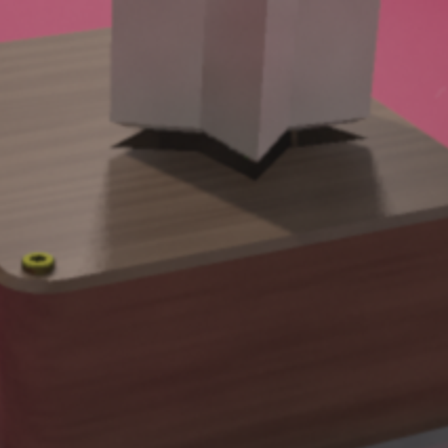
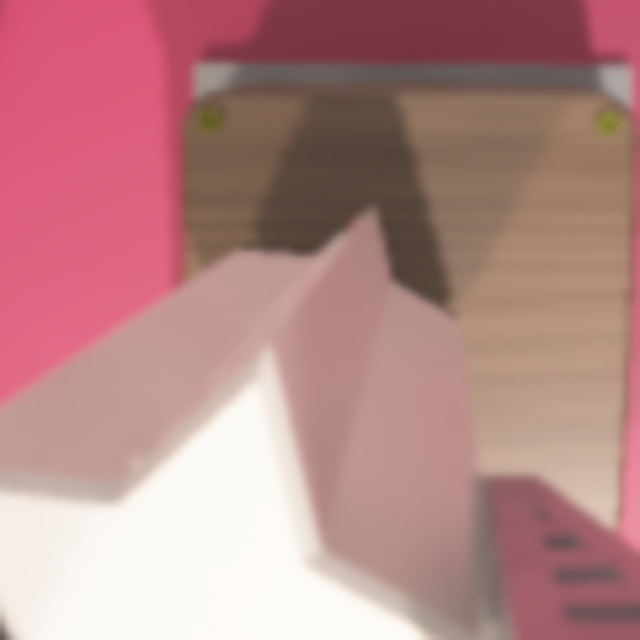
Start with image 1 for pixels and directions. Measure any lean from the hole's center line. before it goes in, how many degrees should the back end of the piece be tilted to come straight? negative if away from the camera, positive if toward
-3°
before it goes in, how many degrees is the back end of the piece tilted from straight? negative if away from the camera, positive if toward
+3°
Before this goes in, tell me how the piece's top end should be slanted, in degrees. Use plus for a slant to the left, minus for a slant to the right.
+2°
